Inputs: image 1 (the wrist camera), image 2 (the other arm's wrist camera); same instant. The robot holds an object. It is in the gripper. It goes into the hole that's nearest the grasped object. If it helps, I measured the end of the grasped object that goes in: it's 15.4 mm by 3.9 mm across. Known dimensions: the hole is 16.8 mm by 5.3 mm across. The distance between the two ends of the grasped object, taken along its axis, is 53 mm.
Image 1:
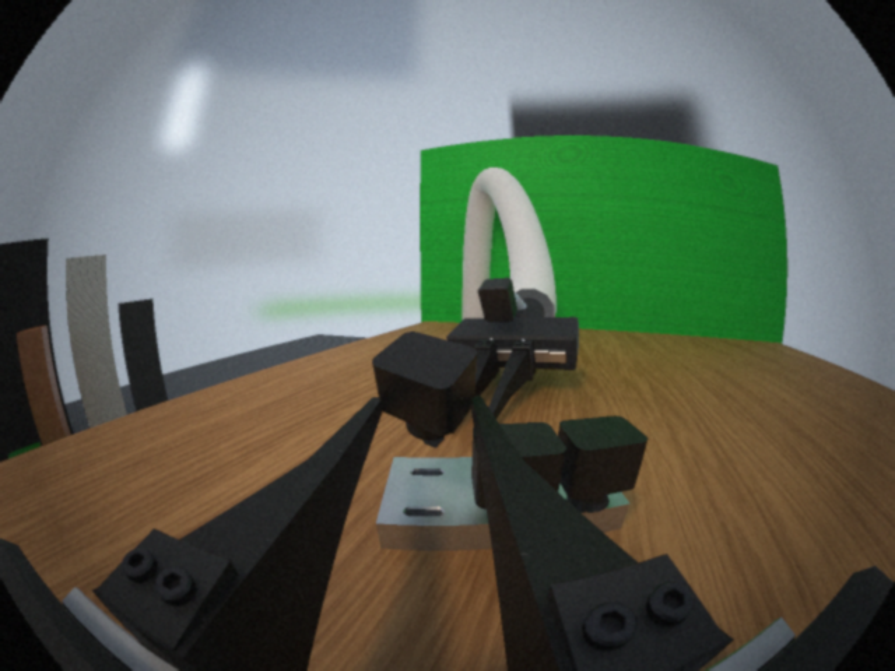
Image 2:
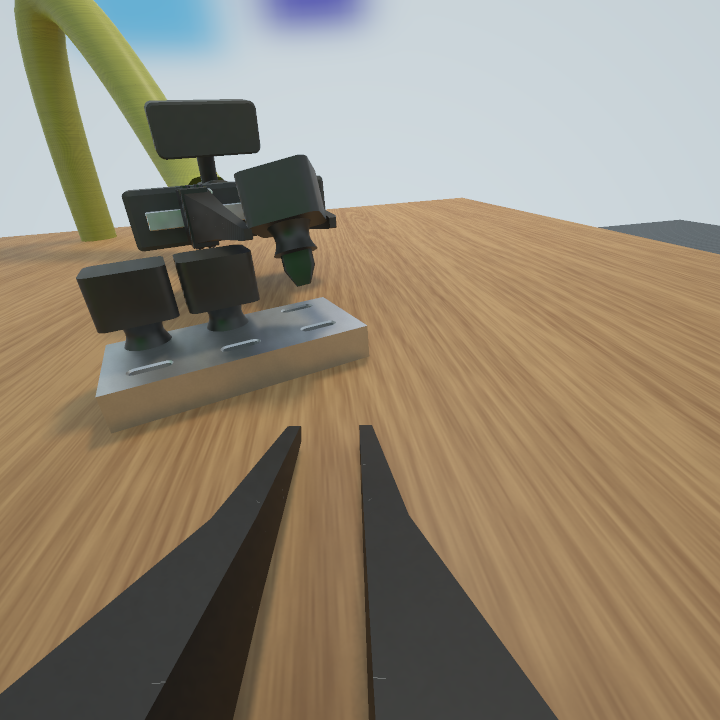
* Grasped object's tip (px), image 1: [430, 444]
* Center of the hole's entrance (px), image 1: [427, 472]
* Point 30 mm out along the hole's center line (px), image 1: [425, 421]
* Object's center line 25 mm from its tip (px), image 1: [428, 408]
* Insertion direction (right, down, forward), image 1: [0.01, 0.98, 0.18]
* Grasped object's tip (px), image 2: [304, 285]
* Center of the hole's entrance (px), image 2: [318, 325]
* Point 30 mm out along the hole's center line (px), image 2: [310, 265]
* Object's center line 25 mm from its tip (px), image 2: [291, 233]
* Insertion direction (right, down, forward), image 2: [0.07, 0.89, 0.44]
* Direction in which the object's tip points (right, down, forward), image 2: [0.23, 0.97, 0.11]
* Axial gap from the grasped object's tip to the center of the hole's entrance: 20 mm
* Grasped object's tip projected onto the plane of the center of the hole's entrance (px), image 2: [309, 323]
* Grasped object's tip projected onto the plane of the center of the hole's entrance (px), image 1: [431, 477]
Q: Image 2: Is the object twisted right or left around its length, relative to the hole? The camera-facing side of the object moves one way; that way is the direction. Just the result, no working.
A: Left
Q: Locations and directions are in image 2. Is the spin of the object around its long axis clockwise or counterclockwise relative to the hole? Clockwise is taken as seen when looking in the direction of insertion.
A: Clockwise
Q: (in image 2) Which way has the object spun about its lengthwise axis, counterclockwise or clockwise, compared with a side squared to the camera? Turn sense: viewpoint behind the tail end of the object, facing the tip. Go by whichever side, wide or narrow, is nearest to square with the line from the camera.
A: Clockwise
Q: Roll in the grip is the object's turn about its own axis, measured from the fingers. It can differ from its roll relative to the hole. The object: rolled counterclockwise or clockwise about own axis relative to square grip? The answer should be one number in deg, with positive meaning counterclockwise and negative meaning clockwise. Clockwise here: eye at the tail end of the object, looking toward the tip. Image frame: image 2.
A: -29
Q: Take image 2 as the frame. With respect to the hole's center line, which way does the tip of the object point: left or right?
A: Right
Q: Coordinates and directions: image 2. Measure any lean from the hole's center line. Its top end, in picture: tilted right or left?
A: left
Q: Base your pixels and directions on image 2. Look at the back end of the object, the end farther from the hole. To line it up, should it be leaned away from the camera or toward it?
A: Toward it
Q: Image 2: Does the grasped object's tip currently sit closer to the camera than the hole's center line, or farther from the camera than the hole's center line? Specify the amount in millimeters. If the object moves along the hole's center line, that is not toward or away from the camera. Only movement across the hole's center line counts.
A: 4 mm farther
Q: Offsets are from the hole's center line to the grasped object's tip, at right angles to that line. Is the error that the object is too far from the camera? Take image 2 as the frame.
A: Yes
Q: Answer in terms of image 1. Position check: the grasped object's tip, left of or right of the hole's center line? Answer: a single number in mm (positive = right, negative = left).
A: 2
